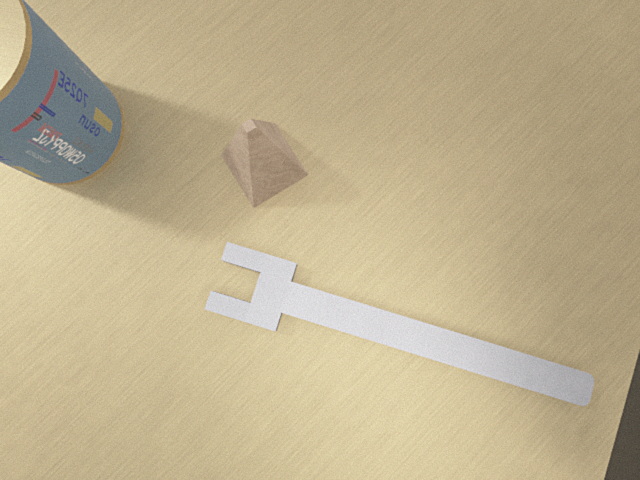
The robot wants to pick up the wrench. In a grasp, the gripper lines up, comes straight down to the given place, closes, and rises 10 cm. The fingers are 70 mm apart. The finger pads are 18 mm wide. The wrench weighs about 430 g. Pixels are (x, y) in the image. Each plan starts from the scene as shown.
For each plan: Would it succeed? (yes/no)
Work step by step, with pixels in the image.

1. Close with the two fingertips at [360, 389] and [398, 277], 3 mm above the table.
Way in: clear.
The fingers overlap it by 8 mm from their tips.
Width at the pads: 18 mm
Once gripped, the pads press on it head-on.
Weight: about 430 g
Center of mass: [382, 326], 1 mm horizontally from the middle of where it's gripped
The pads can hold that.
Answer: yes

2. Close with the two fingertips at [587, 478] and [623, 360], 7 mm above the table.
Way in: clear.
Between the pads: nothing. They close 4 mm to the side of it.
Answer: no
